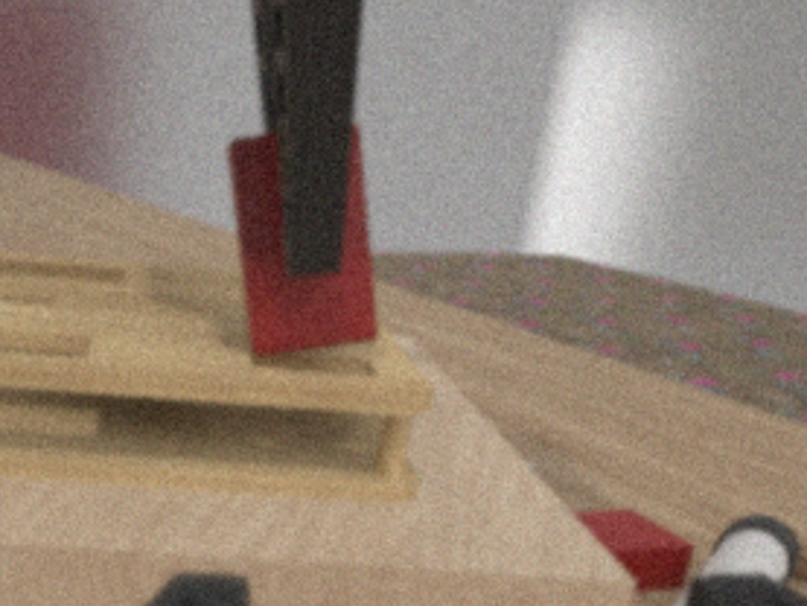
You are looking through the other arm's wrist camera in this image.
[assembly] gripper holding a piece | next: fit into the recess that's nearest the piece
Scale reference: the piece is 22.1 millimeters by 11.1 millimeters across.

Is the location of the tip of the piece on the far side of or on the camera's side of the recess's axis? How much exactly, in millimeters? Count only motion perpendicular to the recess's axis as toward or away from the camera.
Hard to tell from this view: somewhere between 4.0 mm to the camera's side and 6.0 mm to the far side. I'd look again from closer, or from another side.
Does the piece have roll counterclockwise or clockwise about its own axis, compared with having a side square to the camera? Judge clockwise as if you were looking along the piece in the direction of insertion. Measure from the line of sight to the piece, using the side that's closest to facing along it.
counterclockwise
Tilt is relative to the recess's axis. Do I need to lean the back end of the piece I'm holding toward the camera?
Yes.
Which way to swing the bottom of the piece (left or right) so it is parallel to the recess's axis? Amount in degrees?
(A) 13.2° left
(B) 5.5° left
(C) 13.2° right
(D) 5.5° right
A
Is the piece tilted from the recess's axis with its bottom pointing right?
yes
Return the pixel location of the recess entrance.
(312, 362)
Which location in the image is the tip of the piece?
(313, 346)
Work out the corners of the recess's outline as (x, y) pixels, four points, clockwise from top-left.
(248, 350), (367, 359), (379, 375), (252, 366)
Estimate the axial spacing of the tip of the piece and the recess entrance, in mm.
3.0 mm
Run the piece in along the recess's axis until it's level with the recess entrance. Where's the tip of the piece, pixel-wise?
(311, 362)
